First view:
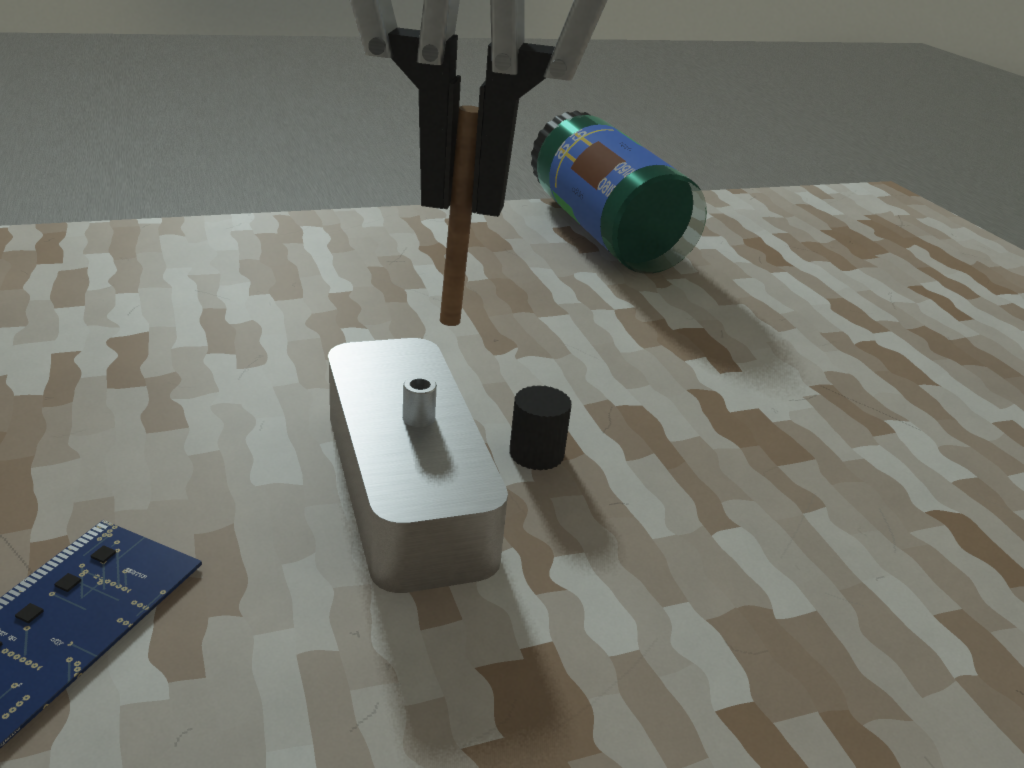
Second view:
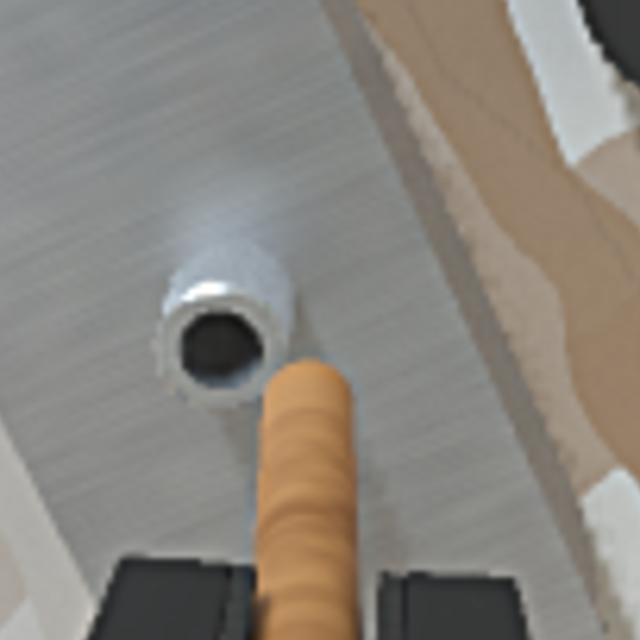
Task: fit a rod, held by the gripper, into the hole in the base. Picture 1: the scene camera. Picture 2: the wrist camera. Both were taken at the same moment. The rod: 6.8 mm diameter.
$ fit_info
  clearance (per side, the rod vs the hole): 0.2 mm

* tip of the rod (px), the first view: (450, 321)
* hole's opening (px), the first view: (420, 384)
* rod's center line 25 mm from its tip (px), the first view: (456, 251)
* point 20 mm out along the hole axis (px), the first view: (422, 332)
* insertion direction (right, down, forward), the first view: [-0.08, 0.85, 0.52]
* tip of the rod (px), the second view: (308, 404)
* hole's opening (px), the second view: (220, 350)
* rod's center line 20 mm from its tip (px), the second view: (307, 505)
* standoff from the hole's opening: 23.4 mm
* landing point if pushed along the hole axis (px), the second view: (319, 308)
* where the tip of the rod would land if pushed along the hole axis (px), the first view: (446, 381)
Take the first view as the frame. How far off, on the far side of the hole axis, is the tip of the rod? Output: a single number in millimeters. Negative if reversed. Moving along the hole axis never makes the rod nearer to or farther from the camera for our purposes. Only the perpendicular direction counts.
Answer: +2.4
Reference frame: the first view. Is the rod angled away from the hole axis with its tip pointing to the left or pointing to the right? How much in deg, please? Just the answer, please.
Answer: 2 degrees left
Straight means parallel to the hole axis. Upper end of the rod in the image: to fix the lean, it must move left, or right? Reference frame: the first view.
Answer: left
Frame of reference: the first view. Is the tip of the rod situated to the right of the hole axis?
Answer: yes
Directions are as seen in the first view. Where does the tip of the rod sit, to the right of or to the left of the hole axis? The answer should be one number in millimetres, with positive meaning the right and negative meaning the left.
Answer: +8.9
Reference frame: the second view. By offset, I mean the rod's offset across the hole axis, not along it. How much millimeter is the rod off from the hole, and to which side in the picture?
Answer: 7.6 mm to the right
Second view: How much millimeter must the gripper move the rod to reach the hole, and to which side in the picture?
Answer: 7.6 mm to the left
